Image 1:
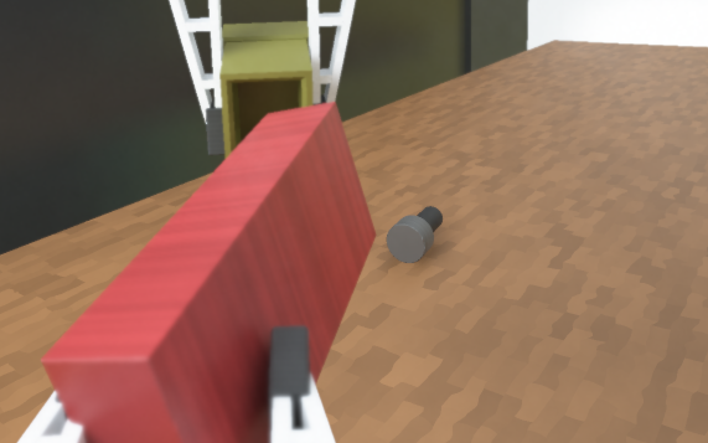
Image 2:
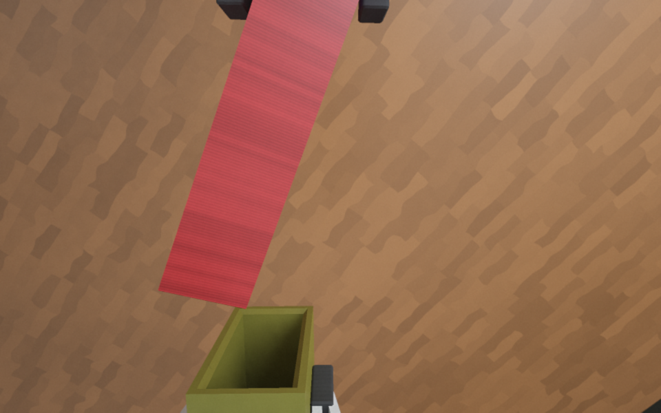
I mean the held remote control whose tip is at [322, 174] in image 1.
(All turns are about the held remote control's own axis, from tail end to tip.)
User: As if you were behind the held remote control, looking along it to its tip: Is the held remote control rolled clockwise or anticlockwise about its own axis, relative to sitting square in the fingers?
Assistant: anticlockwise

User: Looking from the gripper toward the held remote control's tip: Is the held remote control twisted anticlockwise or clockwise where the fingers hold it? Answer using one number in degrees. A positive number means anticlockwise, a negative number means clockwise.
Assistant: 16

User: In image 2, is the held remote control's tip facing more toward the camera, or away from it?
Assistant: away

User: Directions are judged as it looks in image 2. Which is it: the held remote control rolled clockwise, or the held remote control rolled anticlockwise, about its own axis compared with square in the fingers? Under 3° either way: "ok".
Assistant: anticlockwise

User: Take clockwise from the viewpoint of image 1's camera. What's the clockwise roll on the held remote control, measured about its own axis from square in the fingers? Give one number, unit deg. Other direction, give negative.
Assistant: -16
